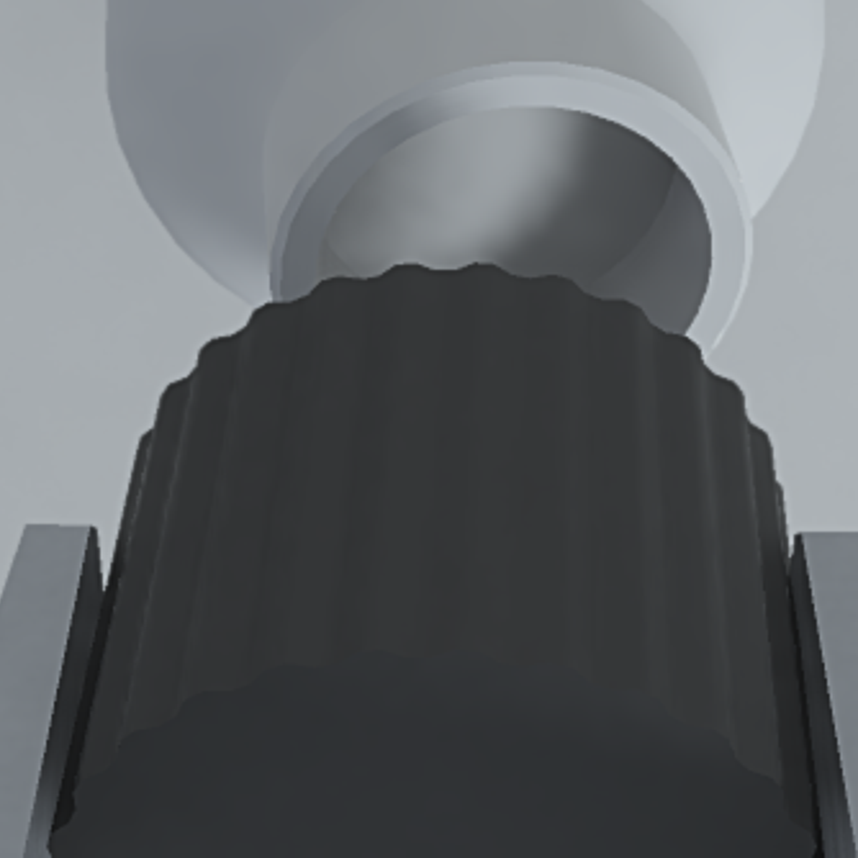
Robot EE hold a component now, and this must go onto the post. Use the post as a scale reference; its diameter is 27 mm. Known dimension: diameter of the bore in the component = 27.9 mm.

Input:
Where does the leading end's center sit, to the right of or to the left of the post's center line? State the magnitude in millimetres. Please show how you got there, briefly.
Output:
Leading end at [457, 521], post at [515, 274]
Gap along the axis ≈ 13.4 mm
Pushed straight on, it lands at [432, 359]
Its miss has a component of 96.5 px to the left
Scale that way ≈ 17.91 px/mm
Offset = 96.5 / 17.91 = 5.4 mm
Answer: Left, 5.4 mm
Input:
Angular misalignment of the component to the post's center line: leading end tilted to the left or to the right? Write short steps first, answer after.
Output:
Leading end at [457, 521]
20 mm back along its center line: [440, 833]
If it were straight, that would be at [503, 828]
The difference has a component of 63.4 px to the left
At about 22.45 px/mm, that's 63.4 / 22.45 = 2.8 mm
Its tail end leans asin(2.8 / 20) = 8° that way, so its leading end points to the right
Answer: Right
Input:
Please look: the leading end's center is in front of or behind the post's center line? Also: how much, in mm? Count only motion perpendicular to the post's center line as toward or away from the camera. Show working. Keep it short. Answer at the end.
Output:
Leading end at [457, 521], post at [515, 274]
Gap along the axis ≈ 13.4 mm
Pushed straight on, it lands at [432, 359]
Its miss has a component of 68.6 px away from the viewer
Scale that way ≈ 14.05 px/mm
Offset = 68.6 / 14.05 = 4.9 mm
Answer: Behind, 4.9 mm
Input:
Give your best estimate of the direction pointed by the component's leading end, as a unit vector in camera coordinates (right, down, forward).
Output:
[0.01, -0.57, 0.82]
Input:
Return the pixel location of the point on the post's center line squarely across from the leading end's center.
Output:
[548, 432]
